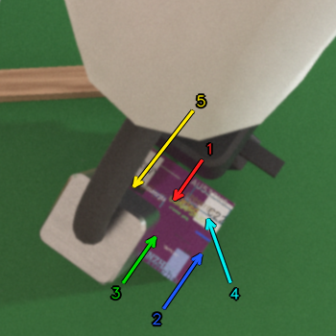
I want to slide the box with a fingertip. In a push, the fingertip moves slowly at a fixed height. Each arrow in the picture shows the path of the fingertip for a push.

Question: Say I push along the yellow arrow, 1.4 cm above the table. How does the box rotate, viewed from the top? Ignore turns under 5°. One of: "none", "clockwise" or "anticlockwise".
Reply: anticlockwise
